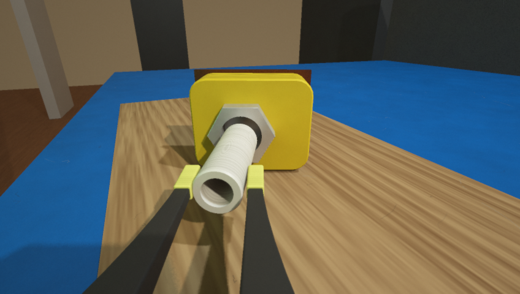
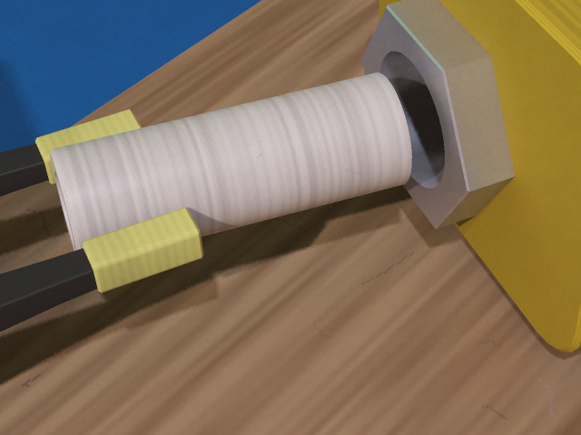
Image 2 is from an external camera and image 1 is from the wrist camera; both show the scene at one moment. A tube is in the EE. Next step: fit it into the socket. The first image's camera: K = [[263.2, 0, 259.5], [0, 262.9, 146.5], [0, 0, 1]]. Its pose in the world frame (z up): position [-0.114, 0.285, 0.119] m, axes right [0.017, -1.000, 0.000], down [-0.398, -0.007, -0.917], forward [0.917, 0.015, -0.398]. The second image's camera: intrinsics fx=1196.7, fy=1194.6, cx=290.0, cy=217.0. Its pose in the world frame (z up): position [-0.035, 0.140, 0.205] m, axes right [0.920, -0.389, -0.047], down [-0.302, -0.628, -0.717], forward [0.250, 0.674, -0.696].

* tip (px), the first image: (240, 140)
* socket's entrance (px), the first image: (241, 136)
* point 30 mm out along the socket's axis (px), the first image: (236, 155)
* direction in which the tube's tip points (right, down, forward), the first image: [0.09, -0.38, 0.92]
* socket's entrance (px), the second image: (410, 120)
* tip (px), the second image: (389, 129)
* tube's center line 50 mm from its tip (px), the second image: (139, 190)
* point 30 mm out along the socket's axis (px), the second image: (268, 165)
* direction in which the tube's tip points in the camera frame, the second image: [0.95, -0.25, 0.21]
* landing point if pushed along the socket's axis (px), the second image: (409, 122)
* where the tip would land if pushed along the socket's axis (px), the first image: (240, 137)
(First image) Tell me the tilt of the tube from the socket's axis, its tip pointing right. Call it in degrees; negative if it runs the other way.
4
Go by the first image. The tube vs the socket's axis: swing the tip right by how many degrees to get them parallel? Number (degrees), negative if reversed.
-4
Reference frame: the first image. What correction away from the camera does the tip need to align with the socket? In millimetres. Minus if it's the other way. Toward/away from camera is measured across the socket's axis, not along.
-1
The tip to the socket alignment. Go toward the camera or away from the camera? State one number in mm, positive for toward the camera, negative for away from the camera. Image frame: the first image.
1
